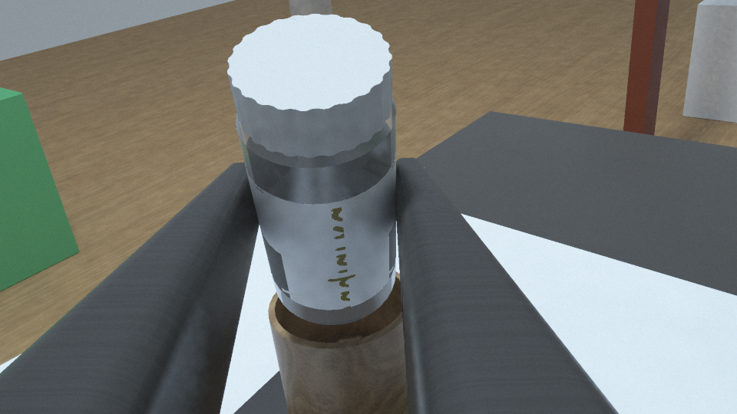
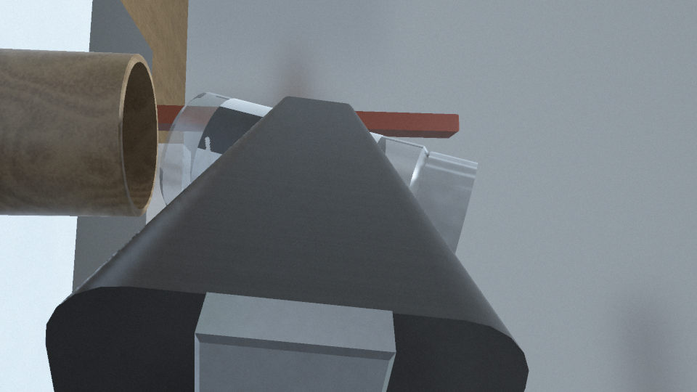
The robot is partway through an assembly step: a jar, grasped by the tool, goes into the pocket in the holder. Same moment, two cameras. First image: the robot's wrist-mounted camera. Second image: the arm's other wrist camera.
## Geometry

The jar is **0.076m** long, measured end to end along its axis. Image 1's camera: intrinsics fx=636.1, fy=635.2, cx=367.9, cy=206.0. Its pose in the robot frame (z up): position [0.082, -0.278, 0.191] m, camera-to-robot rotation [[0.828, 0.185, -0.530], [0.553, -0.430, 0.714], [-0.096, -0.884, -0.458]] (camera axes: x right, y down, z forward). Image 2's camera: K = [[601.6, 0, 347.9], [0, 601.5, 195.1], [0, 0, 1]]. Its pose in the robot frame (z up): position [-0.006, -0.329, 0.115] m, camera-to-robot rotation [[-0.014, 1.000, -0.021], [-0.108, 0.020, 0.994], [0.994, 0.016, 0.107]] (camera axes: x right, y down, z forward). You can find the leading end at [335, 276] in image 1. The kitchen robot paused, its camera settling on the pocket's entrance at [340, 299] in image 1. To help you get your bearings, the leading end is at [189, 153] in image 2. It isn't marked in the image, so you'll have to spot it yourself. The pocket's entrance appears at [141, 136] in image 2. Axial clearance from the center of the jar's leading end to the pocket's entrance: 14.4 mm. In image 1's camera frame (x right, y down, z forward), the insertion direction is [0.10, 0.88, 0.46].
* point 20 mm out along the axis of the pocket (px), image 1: [332, 245]
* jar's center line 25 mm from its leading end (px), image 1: [328, 220]
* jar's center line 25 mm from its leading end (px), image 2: [274, 176]
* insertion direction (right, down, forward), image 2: [-0.99, -0.02, -0.11]
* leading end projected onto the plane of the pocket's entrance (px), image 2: [135, 152]
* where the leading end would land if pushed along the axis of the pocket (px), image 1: [341, 316]
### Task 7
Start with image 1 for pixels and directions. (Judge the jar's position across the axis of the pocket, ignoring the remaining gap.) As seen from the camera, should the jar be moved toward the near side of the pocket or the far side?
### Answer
far
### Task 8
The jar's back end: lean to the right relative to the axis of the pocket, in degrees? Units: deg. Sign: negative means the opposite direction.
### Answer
1
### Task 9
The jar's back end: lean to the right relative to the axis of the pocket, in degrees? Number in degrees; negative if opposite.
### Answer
1
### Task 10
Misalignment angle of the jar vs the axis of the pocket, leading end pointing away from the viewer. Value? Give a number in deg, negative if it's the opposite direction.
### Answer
21
